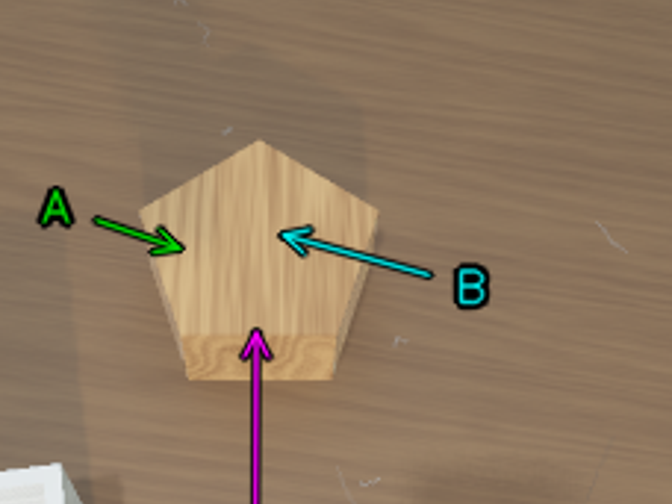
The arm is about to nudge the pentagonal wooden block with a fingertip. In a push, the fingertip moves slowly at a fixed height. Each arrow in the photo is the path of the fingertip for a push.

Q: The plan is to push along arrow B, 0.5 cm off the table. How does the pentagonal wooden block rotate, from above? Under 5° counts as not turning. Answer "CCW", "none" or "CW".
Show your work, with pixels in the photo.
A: The push goes from [429, 275] to [283, 235].
In the photo, it goes mostly left.
The center of mass is at [259, 270]. Projected to the push's height, it's at [260, 285].
The push's line passes above the center of mass.
Pushing left, above the center of mass, turns it counterclockwise.
Answer: CCW
